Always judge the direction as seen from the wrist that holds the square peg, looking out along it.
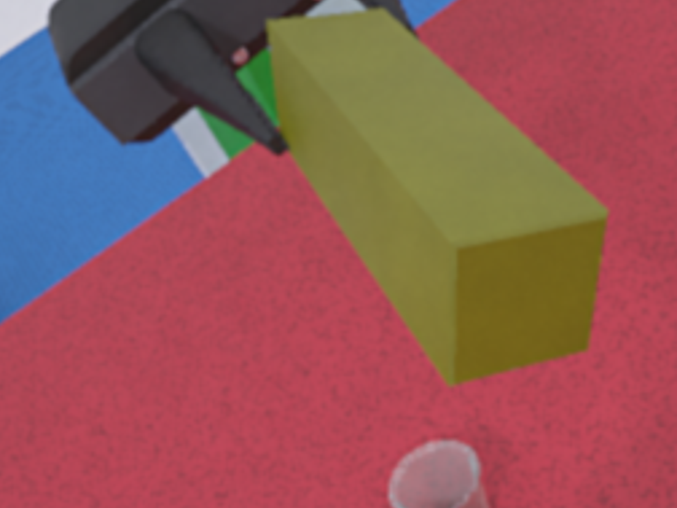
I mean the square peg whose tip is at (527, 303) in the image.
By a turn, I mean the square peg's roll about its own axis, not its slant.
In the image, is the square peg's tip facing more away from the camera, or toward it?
toward
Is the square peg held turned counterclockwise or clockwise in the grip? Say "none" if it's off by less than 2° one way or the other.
counterclockwise
